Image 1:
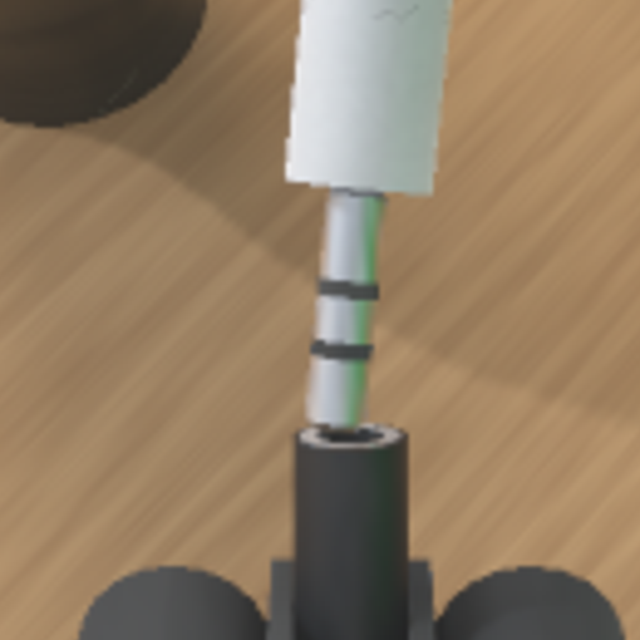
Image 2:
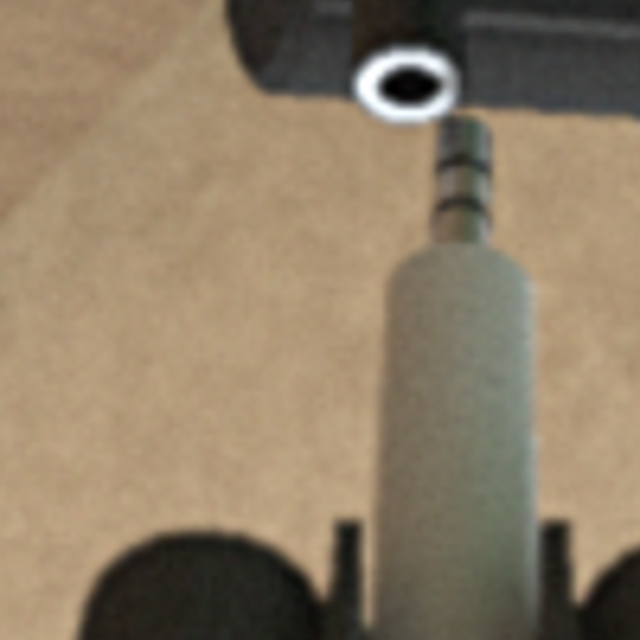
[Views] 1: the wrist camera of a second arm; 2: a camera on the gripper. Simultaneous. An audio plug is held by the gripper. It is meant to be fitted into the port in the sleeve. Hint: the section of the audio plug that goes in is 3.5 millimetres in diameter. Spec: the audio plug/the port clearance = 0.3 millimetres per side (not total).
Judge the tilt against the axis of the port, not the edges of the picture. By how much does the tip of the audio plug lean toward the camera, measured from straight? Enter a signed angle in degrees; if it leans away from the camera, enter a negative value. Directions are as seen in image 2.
-7°
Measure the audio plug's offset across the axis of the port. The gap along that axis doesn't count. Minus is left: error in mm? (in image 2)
3.2 mm
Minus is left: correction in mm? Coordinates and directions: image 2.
-3.2 mm
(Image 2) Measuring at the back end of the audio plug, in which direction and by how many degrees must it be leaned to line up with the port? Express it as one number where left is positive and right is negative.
-2°
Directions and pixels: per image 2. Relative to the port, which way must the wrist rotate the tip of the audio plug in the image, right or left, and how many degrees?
Left, 2 degrees
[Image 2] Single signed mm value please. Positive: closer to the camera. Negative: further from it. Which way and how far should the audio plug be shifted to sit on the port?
2.4
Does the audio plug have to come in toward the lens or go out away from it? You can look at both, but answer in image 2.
in
